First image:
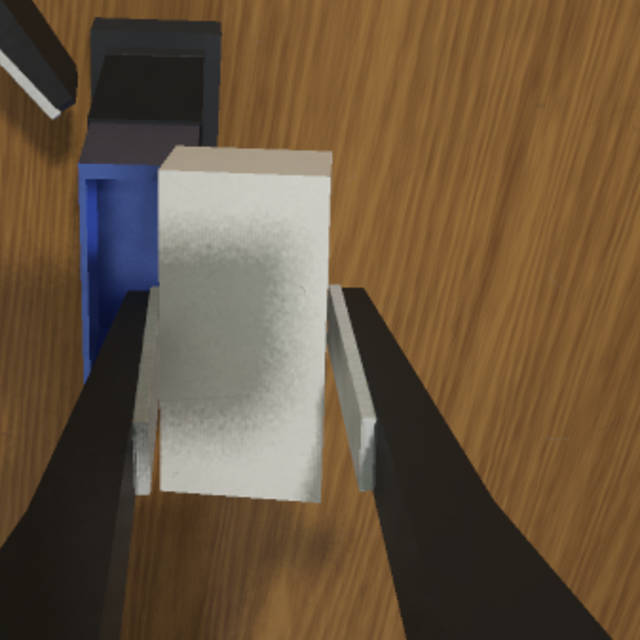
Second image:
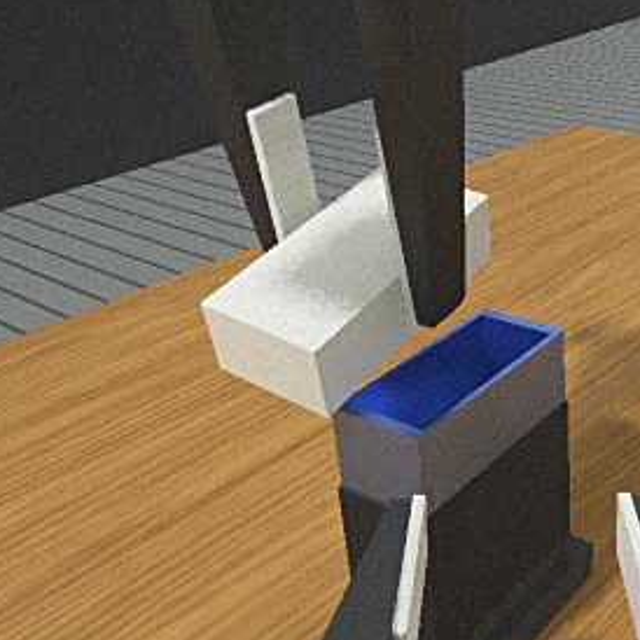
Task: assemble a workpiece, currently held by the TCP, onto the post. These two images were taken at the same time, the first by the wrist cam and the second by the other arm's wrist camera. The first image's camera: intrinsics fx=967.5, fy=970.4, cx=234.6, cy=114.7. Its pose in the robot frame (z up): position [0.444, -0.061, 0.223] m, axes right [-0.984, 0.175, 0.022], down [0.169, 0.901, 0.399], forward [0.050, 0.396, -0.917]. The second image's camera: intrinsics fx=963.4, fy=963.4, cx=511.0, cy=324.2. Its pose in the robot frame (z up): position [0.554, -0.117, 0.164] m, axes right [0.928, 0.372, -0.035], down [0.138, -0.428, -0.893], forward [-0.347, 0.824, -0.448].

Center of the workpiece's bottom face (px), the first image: (251, 300)
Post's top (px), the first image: (138, 285)
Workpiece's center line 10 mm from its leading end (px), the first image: (245, 324)
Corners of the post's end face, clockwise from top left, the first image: (78, 163), (198, 166), (191, 393), (83, 391)
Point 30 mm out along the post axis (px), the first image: (124, 391)
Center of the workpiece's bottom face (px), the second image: (364, 311)
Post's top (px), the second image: (455, 366)
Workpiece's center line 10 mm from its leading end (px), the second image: (358, 273)
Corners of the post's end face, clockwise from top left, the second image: (330, 407), (484, 308), (564, 329), (417, 439)
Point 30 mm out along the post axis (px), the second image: (445, 227)
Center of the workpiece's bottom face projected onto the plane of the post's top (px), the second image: (368, 347)
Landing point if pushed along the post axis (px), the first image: (249, 274)
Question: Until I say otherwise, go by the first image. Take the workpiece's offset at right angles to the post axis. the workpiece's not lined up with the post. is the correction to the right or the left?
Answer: to the left
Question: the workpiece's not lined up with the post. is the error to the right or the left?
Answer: to the right
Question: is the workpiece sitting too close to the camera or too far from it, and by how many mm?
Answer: too close to the camera, 3 mm
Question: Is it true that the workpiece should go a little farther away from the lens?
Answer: Yes
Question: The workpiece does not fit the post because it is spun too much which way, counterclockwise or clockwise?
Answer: counterclockwise
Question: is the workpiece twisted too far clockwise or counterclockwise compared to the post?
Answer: counterclockwise
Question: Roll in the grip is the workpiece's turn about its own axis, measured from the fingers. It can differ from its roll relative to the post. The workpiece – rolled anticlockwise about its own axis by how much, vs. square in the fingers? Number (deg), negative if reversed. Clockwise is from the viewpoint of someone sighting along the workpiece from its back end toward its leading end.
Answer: -1
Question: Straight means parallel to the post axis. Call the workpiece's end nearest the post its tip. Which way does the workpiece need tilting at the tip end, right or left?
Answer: Left
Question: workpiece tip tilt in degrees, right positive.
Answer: 8
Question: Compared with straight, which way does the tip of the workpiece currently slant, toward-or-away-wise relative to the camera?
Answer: Away from the camera
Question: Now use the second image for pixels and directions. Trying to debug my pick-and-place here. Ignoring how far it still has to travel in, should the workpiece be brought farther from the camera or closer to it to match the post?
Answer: Closer
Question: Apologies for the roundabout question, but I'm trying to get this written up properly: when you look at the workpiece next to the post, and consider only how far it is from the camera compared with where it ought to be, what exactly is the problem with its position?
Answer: It's too far from the camera
